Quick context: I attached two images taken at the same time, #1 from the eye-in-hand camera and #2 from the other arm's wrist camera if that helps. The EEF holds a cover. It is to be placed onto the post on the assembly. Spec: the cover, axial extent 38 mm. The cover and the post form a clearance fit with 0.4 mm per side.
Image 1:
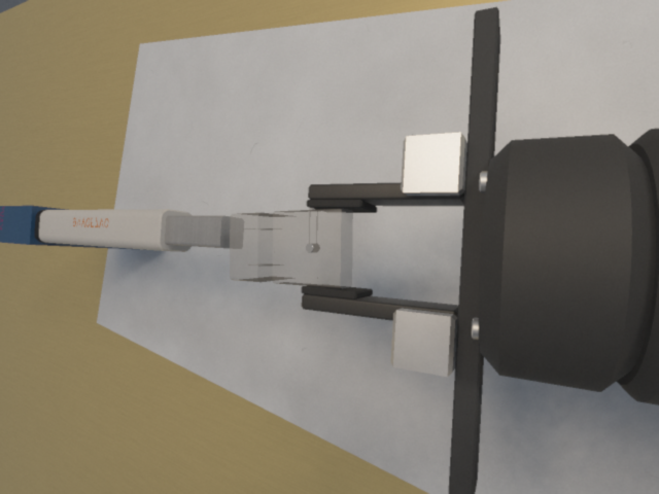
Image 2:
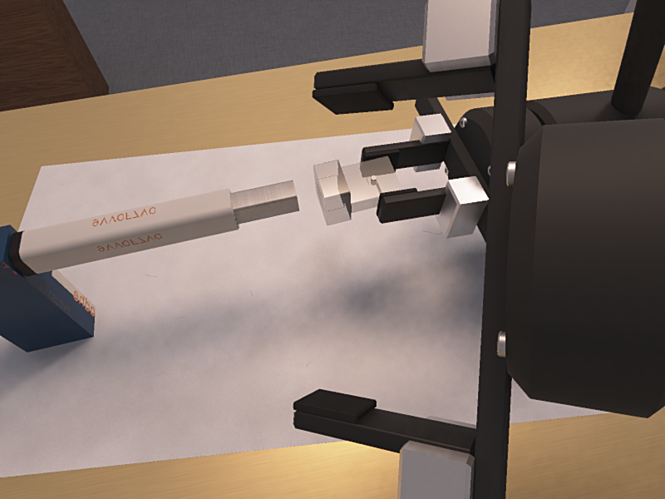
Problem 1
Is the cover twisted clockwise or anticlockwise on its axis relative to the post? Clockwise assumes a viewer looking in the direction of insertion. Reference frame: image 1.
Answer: Anticlockwise
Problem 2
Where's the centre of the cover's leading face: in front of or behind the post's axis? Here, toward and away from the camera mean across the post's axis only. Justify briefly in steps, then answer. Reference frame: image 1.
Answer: Image 1: leading end at (251, 246), post at (232, 232)
Image 2: leading end at (320, 196), post at (296, 195)
Let g be the gap along the axis, d the offset away from image 1's camera, and s the offset downward in image 1
s ≈ 4.7 mm
In image 1 it looks 6.8 mm out along the axis: 0.72 g + 0.7 d - 0.02 s = 6.8
In image 2 it looks 11.2 mm out along the axis: 1.0 g - 0.03 d + 0.02 s = 11.2
Solving: g = 11.1 mm, d = -1.5 mm
So: In front
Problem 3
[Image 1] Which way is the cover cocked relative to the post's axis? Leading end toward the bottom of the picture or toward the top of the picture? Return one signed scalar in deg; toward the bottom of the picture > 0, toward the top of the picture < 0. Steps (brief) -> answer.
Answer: Leading end at (251, 246)
30 mm back along its center line: (323, 248)
If it were straight, that would be at (324, 250)
The difference has a component of 2.8 px toward the top of the picture
At about 3.16 px/mm, that's 2.8 / 3.16 = 0.9 mm
Its rear end leans asin(0.9 / 30) = 2° that way, so its leading end points toward the bottom of the picture
So: +2
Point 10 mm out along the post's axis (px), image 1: (253, 233)
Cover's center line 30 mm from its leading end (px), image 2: (379, 181)
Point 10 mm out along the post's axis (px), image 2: (316, 191)
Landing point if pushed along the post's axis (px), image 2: (297, 200)
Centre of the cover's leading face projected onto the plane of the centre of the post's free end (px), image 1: (229, 245)
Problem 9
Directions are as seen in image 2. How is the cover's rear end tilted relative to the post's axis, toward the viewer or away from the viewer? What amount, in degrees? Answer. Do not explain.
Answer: Away, 1°
